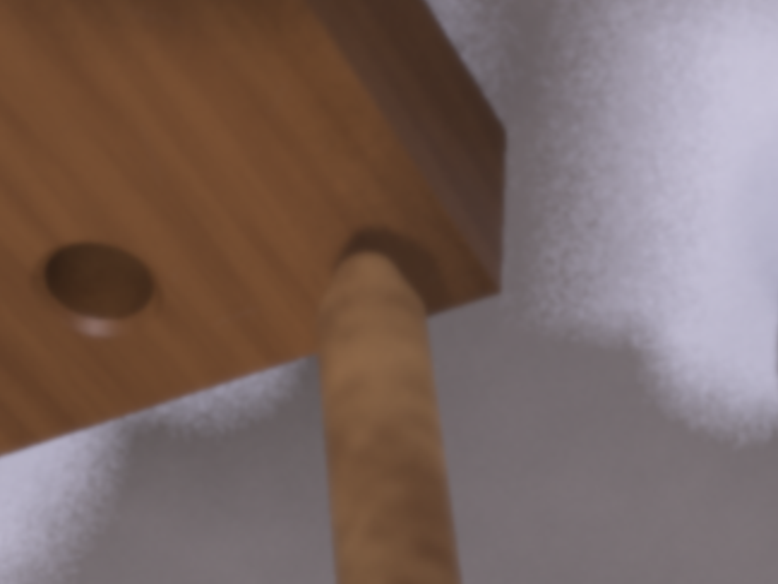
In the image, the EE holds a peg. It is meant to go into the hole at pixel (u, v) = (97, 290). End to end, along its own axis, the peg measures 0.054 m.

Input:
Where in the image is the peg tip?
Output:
(365, 275)
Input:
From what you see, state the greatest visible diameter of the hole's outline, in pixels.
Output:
111 px
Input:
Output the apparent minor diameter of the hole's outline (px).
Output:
75 px
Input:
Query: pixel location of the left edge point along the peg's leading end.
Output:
(336, 272)
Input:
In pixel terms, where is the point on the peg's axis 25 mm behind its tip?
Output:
(393, 535)
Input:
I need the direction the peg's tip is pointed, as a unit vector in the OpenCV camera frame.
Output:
[-0.13, -0.73, 0.67]
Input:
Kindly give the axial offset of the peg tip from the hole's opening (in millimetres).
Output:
8.0 mm
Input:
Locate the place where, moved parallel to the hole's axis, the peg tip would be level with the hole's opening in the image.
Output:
(372, 201)
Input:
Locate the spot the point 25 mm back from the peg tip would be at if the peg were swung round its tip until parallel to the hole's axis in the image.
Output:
(340, 544)
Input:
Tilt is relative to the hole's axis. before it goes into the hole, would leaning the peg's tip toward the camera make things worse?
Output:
no
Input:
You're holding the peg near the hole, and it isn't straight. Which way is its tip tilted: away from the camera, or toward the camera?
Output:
away
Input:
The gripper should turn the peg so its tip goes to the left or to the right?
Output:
So the tip goes to the right.
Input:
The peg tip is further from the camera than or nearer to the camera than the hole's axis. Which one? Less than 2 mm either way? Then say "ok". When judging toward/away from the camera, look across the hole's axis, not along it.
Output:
Nearer
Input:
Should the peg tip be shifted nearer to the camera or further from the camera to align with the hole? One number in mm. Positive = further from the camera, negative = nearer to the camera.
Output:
14.4
